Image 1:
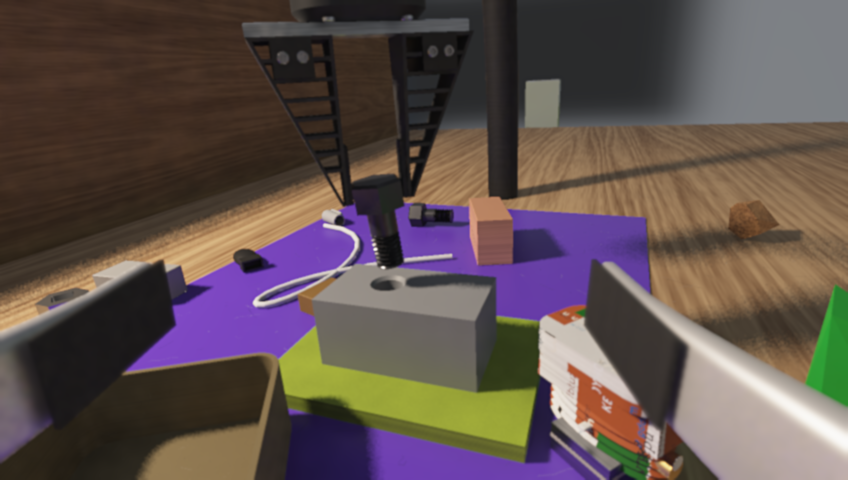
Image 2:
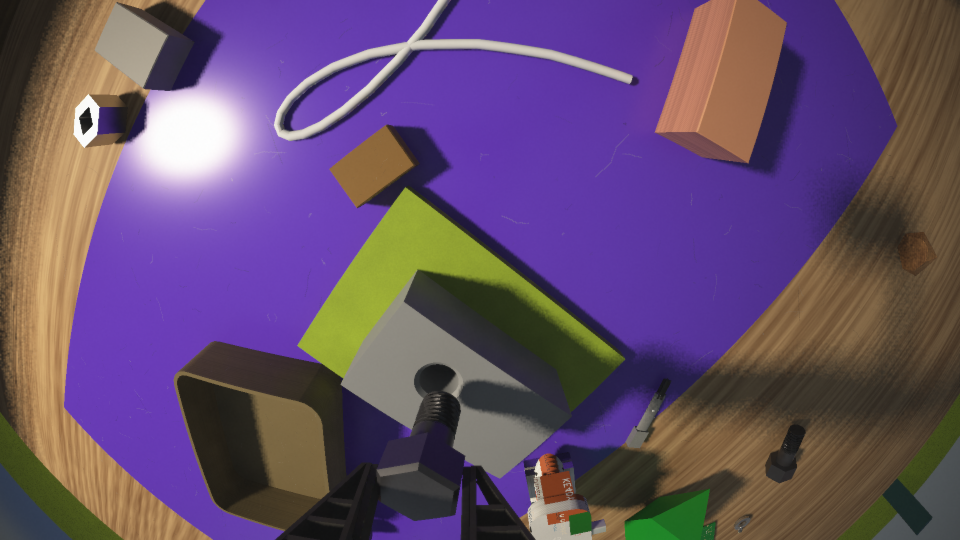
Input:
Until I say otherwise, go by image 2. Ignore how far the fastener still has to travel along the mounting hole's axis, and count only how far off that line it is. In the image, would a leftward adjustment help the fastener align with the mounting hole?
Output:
Yes
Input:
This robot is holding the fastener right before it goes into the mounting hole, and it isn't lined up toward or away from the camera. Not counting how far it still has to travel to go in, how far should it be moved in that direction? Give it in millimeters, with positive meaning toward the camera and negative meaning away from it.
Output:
+2.1 mm
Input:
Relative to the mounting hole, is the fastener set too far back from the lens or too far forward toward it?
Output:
Too far back from the lens, 2.1 mm.
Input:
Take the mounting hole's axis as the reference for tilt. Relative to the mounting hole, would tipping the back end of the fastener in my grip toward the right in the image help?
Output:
Yes
